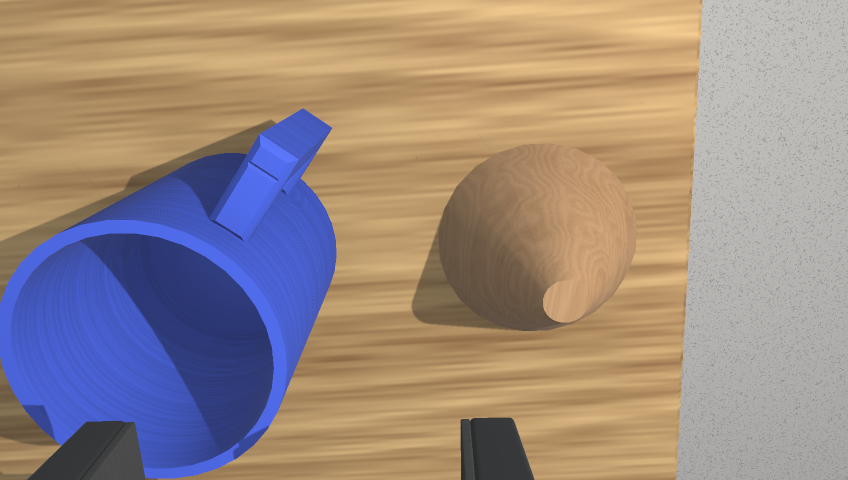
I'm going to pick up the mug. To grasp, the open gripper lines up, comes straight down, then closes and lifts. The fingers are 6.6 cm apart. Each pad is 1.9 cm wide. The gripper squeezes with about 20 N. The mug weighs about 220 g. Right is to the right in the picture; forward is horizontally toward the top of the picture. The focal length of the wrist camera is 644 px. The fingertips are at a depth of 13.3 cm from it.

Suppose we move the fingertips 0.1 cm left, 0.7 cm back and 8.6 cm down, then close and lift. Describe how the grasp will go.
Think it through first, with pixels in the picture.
Open fingertips: (253, 316) and (449, 314)
Their height above the table: 4.7 cm
Way in: clear.
The fingers overlap it by 4.5 cm from their tips.
Width at the pads: 0.4 cm
Once gripped, the pads press on it about 5° from head-on.
Weight: about 220 g
Center of mass: (216, 271), 3.5 cm horizontally from the middle of where it's gripped
The pads can hold that.
Answer: It's held firmly, and lifts cleanly.

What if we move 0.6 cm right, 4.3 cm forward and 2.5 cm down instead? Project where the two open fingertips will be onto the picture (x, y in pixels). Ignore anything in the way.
(191, 225) and (487, 220)

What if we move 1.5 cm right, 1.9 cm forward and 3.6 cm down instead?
(255, 304) and (518, 301)

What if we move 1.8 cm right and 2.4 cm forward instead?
(216, 355) and (555, 352)

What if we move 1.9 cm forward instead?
(130, 378) and (462, 374)

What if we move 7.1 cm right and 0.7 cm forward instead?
(485, 435) and (814, 433)

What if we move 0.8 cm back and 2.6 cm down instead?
(192, 419) and (456, 417)
